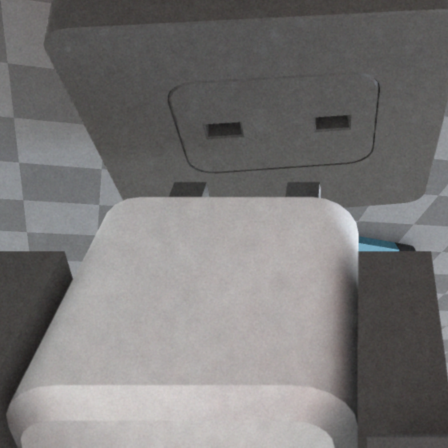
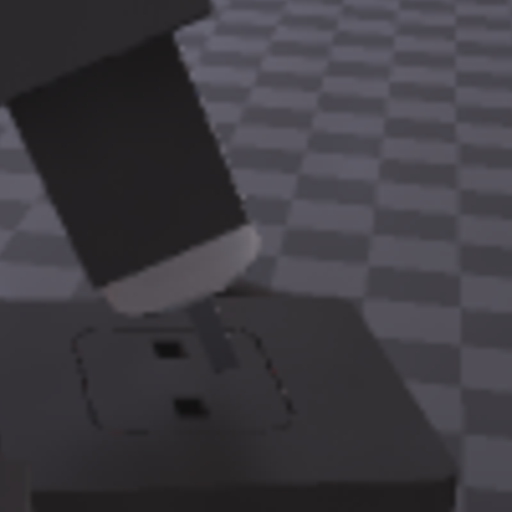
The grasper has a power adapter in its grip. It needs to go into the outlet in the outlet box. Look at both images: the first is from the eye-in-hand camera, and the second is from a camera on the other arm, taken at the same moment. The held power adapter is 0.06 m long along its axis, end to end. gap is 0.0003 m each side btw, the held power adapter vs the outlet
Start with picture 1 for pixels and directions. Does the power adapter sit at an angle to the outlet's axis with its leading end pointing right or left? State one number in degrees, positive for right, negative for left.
8
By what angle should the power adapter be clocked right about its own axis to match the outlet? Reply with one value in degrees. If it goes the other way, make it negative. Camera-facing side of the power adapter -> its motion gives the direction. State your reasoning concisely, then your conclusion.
Across its leading end, its midline runs from (176, 188) to (320, 188)
Matched to the outlet, that would run from (176, 187) to (320, 189)
So it's rolled about 1° left
Final answer: 1
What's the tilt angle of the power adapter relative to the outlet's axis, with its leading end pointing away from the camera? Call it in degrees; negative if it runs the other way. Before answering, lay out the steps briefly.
If it were straight, the power adapter would be seen about 60° from end-on
It's seen about 36° from end-on
Its tail end leans 60 - 36 = 24° toward the camera, so its leading end points away from the camera
Final answer: 24
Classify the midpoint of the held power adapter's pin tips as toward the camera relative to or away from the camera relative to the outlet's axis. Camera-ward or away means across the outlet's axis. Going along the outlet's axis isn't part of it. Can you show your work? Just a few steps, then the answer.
Picture 1: leading end at (248, 188), outlet at (278, 127)
Picture 2: leading end at (209, 324), outlet at (179, 377)
Let g be the gap along the axis, d the offset away from picture 1's camera, and s the offset to the right in picture 1
s ≈ -6.5 mm
In picture 1 it looks 11.8 mm out along the axis: 0.82 g + 0.57 d + 0.02 s = 11.8
In picture 2 it looks 4.2 mm across the axis (right is positive): 0.99 d - 0.12 s = 4.2
Solving: g = 12.1 mm, d = 3.5 mm
Final answer: away
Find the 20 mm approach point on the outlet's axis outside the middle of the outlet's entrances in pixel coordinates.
(283, 214)
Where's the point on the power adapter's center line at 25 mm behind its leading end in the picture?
(228, 275)
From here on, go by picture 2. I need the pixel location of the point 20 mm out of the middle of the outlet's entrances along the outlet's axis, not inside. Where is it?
(186, 263)
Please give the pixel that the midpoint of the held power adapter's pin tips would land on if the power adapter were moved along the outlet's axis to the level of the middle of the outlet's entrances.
(204, 394)
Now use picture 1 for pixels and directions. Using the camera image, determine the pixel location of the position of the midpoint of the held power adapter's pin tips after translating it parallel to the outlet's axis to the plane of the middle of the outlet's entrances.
(247, 137)
